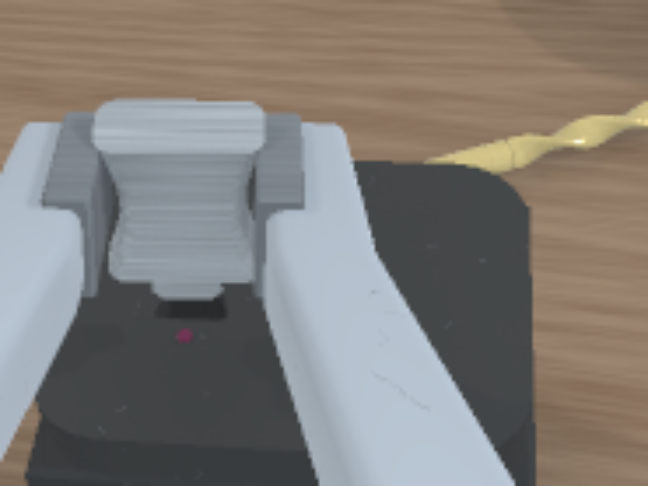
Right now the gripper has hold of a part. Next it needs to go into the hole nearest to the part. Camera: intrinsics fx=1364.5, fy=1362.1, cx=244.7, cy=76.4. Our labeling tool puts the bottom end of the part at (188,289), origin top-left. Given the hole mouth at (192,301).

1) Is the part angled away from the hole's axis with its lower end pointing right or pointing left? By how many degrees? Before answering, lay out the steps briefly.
Lower end at (188,289)
30 mm back along its center line: (179,136)
If it were straight, that would be at (153,132)
The difference has a component of 24.6 px right
At about 8.58 px/mm, that's 24.6 / 8.58 = 2.9 mm
Its top leans asin(2.9 / 30) = 6° that way, so its lower end points left
Final answer: Left, 6 deg

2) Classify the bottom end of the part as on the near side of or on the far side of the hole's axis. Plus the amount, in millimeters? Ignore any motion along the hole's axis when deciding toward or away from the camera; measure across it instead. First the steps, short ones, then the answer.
Lower end at (188,289), hole at (192,301)
Gap along the axis ≈ 6.9 mm
Pushed straight in, it lands at (195,320)
Its miss has a component of 19.3 px to the near side
Scale that way ≈ 5.88 px/mm
Offset = 19.3 / 5.88 = 3.3 mm
Final answer: Near side, 3.3 mm

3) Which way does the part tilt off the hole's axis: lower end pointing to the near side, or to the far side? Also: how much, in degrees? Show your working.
Lower end at (188,289)
30 mm back along its center line: (179,136)
If it were straight, that would be at (153,132)
The difference has a component of 8.2 px to the near side
At about 6.06 px/mm, that's 8.2 / 6.06 = 1.4 mm
Its top leans asin(1.4 / 30) = 3° that way, so its lower end points to the far side
Final answer: Far side, 3 deg

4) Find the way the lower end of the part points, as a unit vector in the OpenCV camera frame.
[0.00, 0.71, 0.71]
